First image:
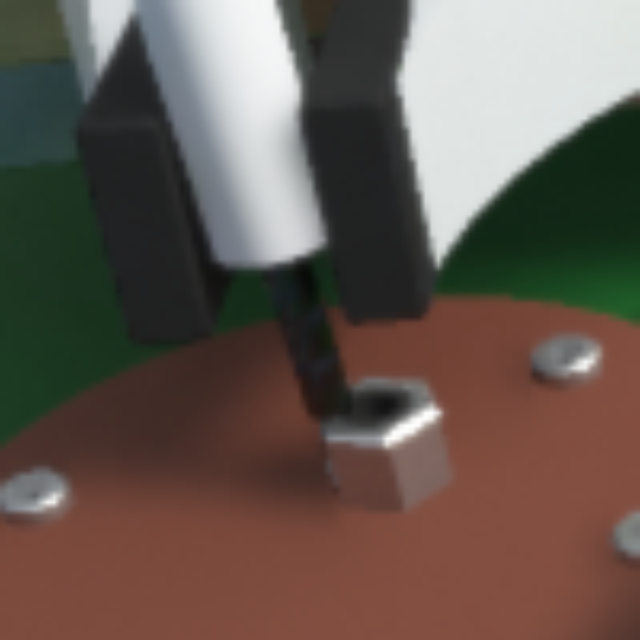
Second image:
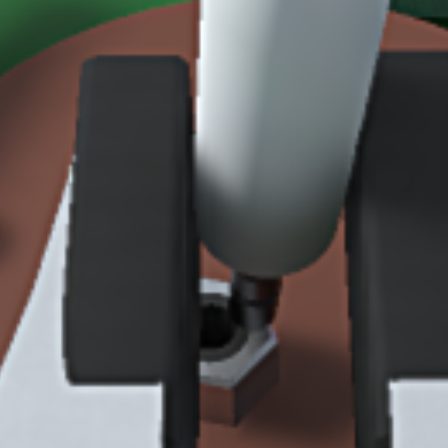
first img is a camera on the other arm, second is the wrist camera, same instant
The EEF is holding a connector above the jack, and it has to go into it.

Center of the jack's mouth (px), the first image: [375, 407]
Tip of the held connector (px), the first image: [333, 415]
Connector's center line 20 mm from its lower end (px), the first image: [252, 157]
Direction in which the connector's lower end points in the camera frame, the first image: [0.20, 0.80, 0.57]
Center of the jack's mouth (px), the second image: [210, 327]
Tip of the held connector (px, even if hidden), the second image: [252, 311]
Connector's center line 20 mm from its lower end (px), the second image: [272, 160]
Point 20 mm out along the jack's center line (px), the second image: [194, 153]
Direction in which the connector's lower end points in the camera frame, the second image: [-0.05, 0.54, 0.84]
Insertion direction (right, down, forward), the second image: [0.03, 0.61, 0.79]
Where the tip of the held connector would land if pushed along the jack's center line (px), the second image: [252, 313]
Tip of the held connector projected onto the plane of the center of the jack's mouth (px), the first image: [334, 418]

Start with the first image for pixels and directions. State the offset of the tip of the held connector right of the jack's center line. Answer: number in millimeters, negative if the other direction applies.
-3

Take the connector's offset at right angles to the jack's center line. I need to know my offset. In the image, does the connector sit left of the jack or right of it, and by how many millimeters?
Left of it, 3 mm

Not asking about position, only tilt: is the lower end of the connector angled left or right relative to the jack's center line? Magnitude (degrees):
3° right

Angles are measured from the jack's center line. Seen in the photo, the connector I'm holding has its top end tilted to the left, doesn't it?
Yes

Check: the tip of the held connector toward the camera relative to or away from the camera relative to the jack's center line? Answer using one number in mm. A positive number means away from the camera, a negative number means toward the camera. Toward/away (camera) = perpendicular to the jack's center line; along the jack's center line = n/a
0

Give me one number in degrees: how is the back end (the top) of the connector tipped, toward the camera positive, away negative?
-6°

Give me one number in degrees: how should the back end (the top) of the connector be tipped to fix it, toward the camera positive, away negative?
+6°
